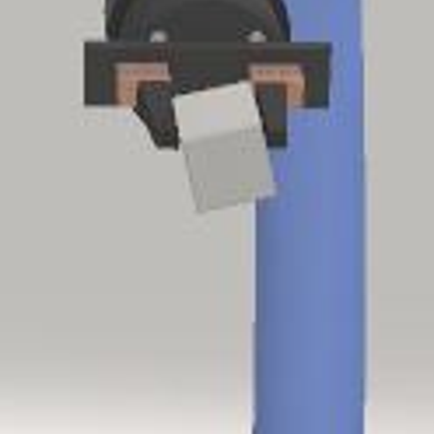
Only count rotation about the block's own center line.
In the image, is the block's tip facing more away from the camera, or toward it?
Toward
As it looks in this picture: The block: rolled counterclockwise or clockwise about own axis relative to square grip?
Counterclockwise
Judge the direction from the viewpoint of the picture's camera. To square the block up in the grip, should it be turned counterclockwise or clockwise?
Clockwise
